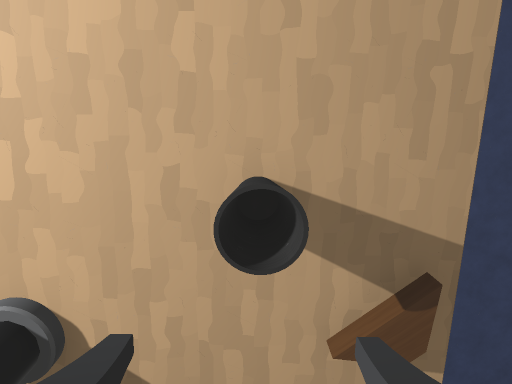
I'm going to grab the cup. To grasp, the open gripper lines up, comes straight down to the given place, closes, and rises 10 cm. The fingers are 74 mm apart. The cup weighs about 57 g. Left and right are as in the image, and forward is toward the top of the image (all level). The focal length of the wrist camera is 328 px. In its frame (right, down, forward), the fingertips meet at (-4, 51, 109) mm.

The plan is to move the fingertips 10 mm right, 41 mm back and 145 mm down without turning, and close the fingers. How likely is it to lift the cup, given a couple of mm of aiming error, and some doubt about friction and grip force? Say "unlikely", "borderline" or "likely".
unlikely
